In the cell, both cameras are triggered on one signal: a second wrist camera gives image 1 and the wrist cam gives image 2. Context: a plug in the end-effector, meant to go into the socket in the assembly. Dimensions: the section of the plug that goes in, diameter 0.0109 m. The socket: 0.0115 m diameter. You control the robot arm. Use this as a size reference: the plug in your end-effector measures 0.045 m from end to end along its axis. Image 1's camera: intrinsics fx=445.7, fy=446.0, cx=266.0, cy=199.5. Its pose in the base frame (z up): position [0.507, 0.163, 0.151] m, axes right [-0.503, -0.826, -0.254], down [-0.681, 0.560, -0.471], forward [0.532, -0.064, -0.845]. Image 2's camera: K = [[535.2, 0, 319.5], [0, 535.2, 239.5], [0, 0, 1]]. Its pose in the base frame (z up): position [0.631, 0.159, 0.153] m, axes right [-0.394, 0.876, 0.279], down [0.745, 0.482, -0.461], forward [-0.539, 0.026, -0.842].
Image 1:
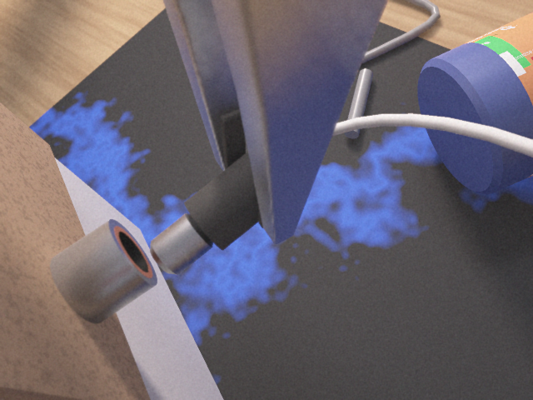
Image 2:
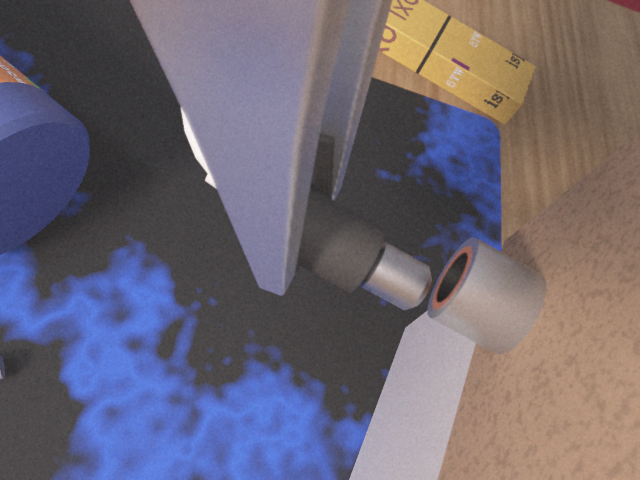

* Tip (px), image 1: (160, 261)
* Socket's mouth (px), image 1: (133, 252)
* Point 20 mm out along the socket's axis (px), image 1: (206, 203)
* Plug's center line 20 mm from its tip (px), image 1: (222, 211)
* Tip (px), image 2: (421, 291)
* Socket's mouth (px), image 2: (451, 277)
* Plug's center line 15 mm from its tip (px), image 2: (361, 258)
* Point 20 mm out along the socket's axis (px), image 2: (364, 229)
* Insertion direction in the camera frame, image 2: [0.88, 0.48, 0.03]
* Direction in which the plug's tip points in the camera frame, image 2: [0.87, 0.48, 0.11]
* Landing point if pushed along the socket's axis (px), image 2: (430, 295)
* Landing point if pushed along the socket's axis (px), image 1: (153, 266)

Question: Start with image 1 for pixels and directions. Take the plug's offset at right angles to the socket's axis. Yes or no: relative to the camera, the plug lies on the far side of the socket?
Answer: Yes

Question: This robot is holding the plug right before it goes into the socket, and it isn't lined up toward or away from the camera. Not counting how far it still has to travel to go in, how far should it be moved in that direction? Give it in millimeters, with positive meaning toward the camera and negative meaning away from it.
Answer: +8 mm

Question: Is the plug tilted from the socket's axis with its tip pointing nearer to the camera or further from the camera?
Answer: Further

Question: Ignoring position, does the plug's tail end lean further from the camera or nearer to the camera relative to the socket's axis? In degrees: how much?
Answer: Nearer, 2 degrees

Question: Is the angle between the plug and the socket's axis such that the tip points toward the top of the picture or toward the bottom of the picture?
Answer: Down

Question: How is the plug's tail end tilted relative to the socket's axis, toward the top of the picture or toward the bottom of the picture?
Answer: Up

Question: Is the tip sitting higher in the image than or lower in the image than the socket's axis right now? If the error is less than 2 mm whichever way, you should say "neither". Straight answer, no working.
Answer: Lower
